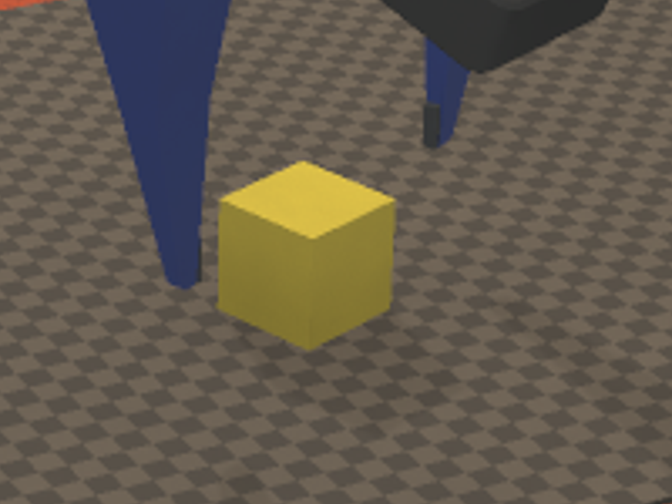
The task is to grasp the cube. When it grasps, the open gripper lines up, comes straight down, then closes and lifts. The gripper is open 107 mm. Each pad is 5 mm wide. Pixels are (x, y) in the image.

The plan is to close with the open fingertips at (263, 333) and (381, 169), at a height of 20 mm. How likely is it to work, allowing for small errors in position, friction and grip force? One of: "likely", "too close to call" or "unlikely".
likely
